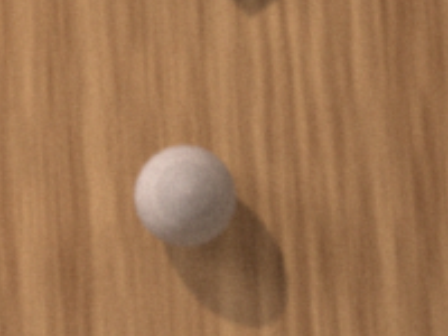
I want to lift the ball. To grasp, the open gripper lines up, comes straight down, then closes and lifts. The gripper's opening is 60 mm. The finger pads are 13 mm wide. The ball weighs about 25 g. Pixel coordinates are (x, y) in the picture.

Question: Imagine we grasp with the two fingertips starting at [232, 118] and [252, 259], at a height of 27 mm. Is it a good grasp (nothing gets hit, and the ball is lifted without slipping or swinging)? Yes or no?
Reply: No
